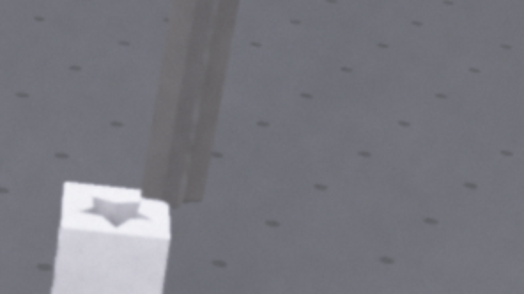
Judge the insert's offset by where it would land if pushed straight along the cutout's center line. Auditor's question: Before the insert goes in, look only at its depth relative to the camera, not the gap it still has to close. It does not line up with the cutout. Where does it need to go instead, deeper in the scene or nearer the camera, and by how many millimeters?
Deeper in the scene, 6.4 mm

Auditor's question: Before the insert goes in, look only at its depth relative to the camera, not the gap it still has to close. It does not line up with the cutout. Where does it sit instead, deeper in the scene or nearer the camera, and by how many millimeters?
Nearer the camera, 6.4 mm

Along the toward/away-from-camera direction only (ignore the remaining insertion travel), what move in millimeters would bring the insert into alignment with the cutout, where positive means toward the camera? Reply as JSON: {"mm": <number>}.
{"mm": -6.4}

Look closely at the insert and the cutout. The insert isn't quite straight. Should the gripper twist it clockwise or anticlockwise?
clockwise

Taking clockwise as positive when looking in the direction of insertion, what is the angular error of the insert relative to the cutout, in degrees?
-11.7°

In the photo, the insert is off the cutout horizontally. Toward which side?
The right side
